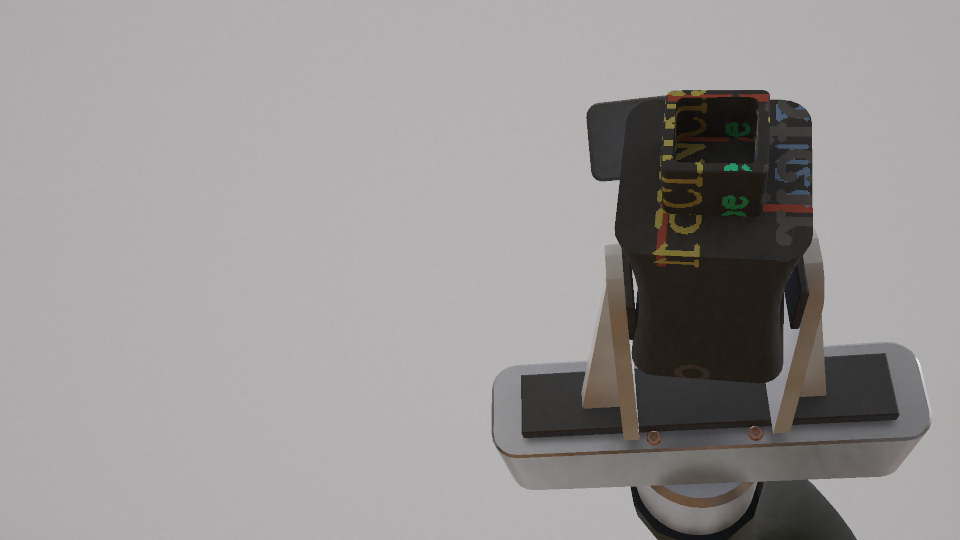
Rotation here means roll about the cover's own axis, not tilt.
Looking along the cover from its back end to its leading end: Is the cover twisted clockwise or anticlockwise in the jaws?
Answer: anticlockwise
